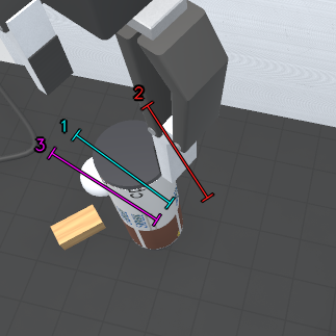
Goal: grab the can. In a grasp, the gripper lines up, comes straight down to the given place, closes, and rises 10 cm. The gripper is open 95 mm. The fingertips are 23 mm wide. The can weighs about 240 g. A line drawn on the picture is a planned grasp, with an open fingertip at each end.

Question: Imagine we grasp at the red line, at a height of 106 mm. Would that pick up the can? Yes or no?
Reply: No
